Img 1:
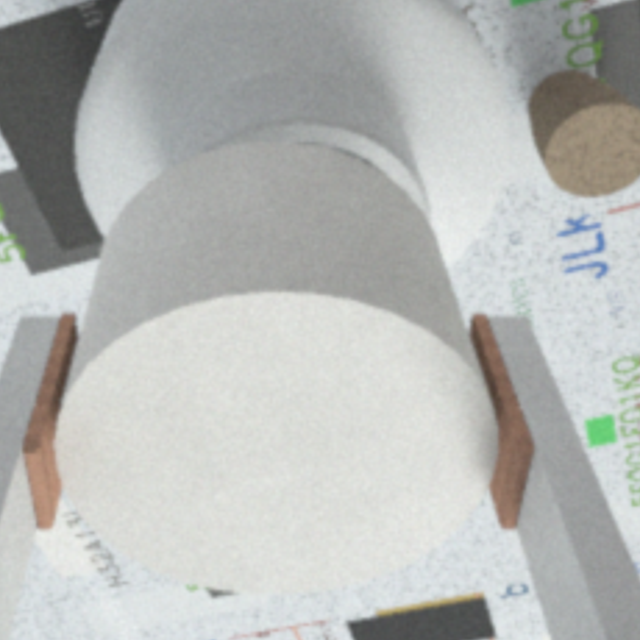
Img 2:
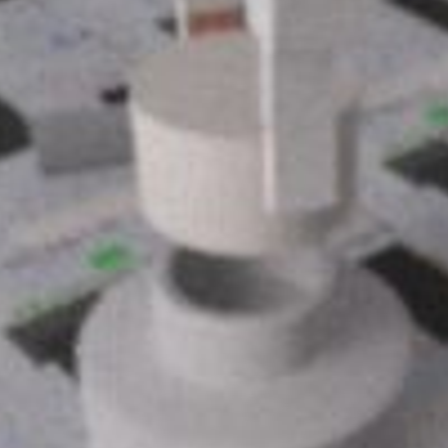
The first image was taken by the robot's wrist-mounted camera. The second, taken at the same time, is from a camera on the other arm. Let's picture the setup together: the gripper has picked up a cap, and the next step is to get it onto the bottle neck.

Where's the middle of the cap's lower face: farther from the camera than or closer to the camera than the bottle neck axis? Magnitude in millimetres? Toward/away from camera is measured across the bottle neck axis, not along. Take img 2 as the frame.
6.4 mm farther

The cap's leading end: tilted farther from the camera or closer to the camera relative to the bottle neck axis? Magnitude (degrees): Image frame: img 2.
0 deg

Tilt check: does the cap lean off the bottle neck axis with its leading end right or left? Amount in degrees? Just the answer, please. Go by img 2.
0 deg
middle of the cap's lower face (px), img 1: (270, 287)
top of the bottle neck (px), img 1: (298, 235)
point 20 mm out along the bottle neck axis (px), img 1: (305, 315)
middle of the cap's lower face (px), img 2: (250, 192)
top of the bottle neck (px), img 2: (245, 266)
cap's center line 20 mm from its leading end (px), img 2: (247, 122)
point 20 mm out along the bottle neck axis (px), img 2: (242, 200)
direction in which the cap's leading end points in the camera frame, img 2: [-0.04, 0.80, 0.60]
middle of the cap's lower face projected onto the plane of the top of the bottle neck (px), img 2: (252, 251)
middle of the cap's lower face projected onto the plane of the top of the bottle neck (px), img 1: (268, 217)
